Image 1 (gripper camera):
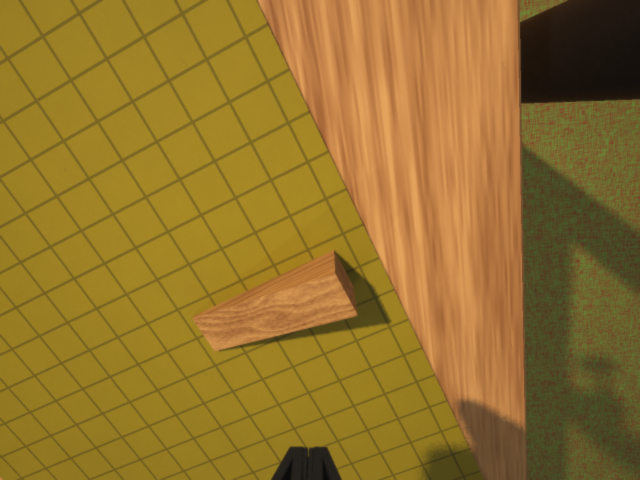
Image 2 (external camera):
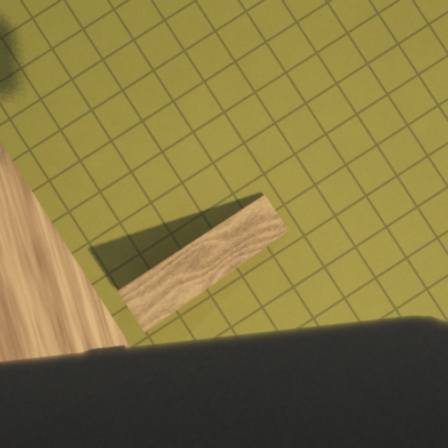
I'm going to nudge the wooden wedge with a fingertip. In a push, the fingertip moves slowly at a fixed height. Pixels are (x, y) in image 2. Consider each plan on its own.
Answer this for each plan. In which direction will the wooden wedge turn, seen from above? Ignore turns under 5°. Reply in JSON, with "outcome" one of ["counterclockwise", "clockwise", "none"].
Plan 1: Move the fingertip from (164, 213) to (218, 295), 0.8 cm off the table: {"outcome": "clockwise"}
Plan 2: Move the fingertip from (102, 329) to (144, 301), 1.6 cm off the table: {"outcome": "none"}
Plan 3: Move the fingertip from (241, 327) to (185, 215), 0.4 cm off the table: {"outcome": "counterclockwise"}
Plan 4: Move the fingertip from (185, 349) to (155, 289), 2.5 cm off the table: {"outcome": "clockwise"}
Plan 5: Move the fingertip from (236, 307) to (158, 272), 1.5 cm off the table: {"outcome": "clockwise"}
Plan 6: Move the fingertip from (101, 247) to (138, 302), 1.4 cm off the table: {"outcome": "counterclockwise"}
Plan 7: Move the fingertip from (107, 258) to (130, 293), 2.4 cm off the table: {"outcome": "counterclockwise"}
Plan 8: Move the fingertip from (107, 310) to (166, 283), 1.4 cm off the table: {"outcome": "none"}
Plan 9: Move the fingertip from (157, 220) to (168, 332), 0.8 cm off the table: {"outcome": "counterclockwise"}
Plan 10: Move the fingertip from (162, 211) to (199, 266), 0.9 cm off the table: {"outcome": "clockwise"}
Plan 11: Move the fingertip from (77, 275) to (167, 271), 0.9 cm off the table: {"outcome": "counterclockwise"}
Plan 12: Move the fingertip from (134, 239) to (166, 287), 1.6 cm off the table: {"outcome": "counterclockwise"}
